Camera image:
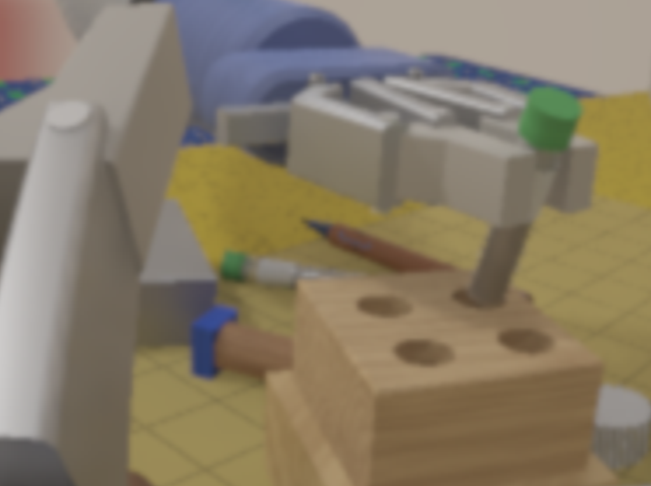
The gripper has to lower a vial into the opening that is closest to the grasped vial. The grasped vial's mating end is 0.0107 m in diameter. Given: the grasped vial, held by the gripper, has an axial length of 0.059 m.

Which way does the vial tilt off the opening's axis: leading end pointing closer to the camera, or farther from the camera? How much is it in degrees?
18° farther
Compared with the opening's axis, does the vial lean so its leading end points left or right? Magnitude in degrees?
10° left
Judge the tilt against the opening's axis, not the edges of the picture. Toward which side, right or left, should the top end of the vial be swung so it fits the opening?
left
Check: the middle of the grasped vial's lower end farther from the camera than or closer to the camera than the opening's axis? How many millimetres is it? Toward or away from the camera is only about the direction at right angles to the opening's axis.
Unclear from this view: probably between 8.0 mm closer and 2.0 mm farther. A closer look or another angle would help.
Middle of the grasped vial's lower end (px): (486, 294)
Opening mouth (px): (479, 298)
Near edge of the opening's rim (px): (478, 308)
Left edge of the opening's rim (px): (452, 295)
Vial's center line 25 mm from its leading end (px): (513, 219)
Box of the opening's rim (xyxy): [452, 287, 507, 309]
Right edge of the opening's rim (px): (507, 301)
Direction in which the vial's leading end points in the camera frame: [-0.23, 0.86, 0.45]
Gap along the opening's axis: 1.8 mm
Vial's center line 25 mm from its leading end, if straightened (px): (496, 202)
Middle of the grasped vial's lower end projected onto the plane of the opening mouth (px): (485, 301)
